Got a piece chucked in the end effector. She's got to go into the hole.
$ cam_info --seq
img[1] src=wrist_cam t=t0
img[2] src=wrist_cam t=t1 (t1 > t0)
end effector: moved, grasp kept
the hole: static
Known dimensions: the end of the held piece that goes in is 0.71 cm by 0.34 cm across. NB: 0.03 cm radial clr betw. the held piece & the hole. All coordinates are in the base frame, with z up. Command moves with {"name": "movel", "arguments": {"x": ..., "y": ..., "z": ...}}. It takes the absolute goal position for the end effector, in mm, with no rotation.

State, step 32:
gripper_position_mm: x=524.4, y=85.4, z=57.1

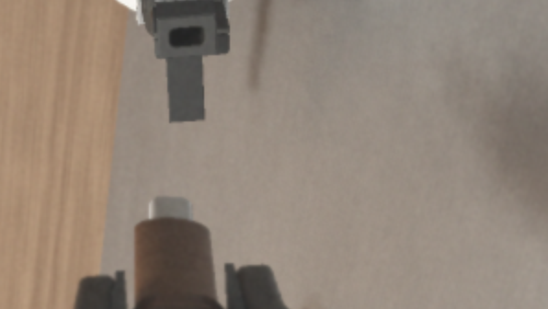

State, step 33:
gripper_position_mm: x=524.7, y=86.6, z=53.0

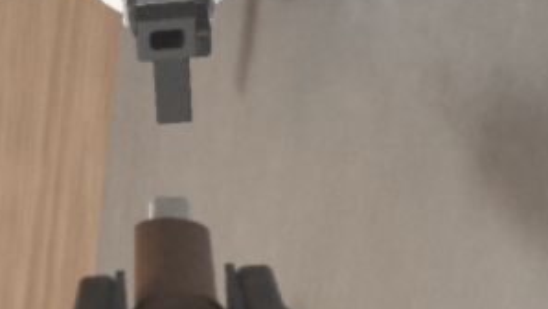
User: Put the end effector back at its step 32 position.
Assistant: {"name": "movel", "arguments": {"x": 524.4, "y": 85.4, "z": 57.1}}
